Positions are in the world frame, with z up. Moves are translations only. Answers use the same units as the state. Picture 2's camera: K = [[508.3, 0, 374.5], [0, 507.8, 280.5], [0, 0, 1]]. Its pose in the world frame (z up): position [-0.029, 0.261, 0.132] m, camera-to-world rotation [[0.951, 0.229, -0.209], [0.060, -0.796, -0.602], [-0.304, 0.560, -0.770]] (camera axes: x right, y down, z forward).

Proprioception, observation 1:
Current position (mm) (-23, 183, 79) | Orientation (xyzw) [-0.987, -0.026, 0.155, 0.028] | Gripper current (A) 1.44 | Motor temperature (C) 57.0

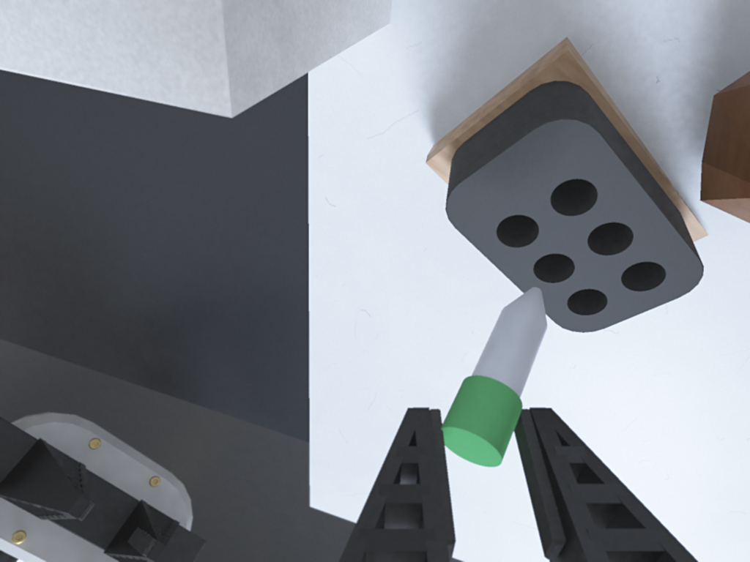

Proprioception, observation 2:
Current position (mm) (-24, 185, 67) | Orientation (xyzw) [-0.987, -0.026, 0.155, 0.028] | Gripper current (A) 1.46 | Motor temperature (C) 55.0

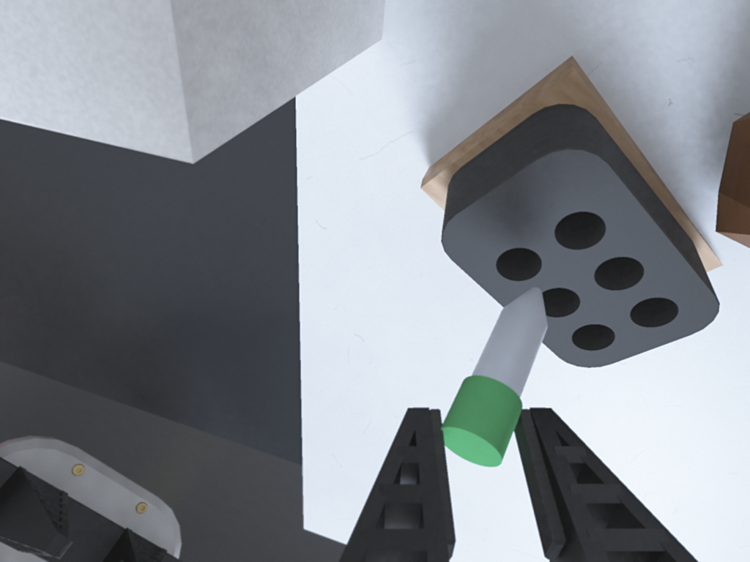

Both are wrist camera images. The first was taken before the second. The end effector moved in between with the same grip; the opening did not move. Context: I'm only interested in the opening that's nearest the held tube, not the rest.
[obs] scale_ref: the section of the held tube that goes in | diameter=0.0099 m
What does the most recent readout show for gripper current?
1.46 A

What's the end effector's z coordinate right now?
67
